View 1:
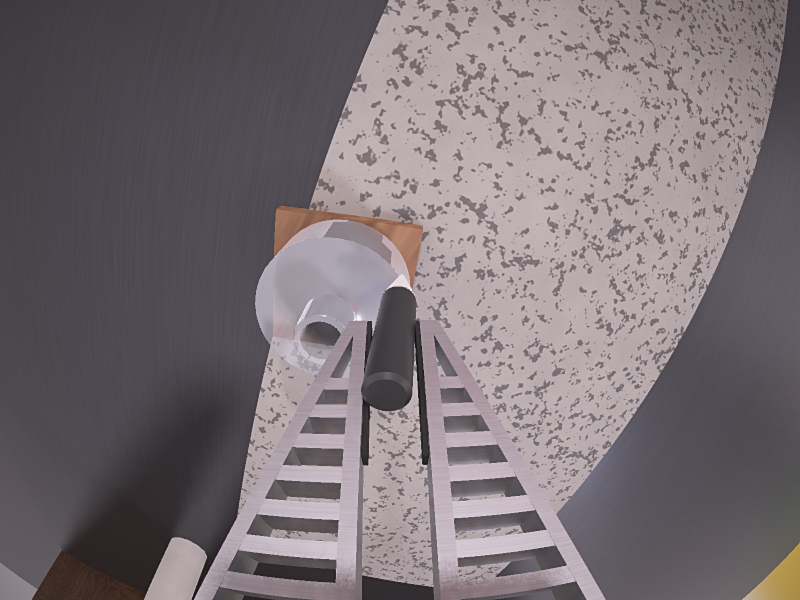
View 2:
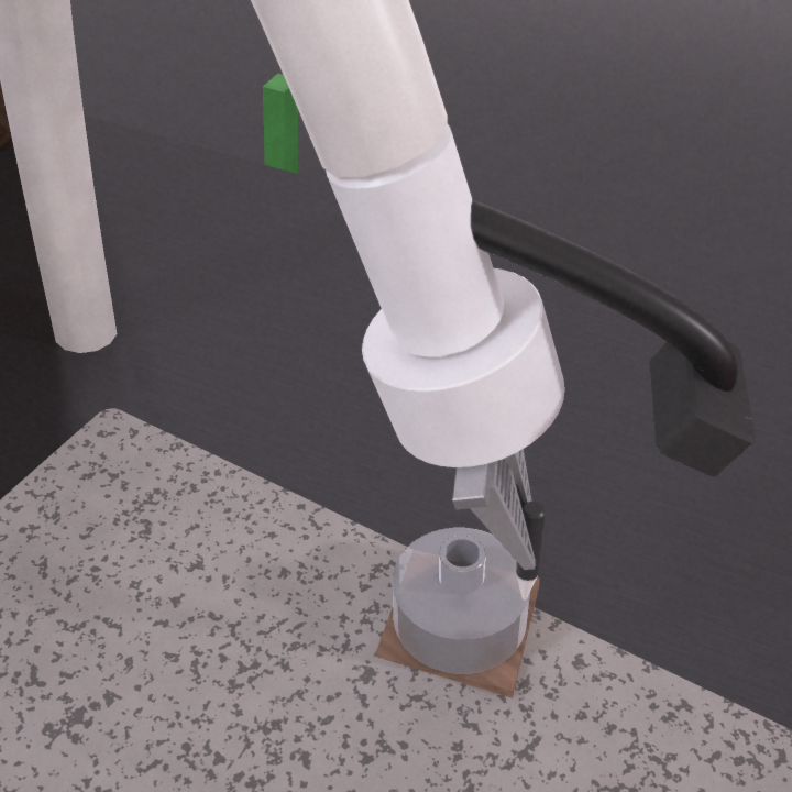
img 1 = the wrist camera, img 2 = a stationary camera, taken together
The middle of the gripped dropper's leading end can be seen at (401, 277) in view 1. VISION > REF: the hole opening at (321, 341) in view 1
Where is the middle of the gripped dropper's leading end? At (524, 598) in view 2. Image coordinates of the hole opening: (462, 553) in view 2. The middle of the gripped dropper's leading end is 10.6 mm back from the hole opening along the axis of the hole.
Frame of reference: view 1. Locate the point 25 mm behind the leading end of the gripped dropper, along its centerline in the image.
(397, 313)
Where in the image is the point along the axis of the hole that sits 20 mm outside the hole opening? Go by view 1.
(311, 371)
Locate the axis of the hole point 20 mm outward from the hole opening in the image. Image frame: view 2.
(463, 526)
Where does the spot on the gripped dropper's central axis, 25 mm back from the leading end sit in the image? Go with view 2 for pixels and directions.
(528, 562)
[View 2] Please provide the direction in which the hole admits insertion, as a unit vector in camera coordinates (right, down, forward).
[0.02, 0.74, 0.67]
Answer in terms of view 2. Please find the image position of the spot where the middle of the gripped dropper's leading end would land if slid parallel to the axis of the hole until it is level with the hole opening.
(522, 612)
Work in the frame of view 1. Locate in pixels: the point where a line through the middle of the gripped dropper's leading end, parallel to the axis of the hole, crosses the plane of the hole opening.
(402, 265)
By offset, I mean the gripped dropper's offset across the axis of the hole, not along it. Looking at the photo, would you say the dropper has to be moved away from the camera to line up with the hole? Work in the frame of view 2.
Yes
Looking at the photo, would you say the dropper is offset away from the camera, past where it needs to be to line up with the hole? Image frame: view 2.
No
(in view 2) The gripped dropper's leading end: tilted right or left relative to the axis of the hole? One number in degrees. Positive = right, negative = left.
0.2
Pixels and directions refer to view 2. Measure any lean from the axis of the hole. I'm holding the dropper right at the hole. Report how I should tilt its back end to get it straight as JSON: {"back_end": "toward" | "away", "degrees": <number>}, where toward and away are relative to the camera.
{"back_end": "toward", "degrees": 2.5}
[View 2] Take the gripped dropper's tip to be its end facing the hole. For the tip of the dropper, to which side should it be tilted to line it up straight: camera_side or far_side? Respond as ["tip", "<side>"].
["tip", "far_side"]
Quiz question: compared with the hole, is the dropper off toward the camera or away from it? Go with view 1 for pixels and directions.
Toward it
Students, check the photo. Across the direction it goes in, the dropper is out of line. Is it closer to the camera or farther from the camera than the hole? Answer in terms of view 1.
Closer
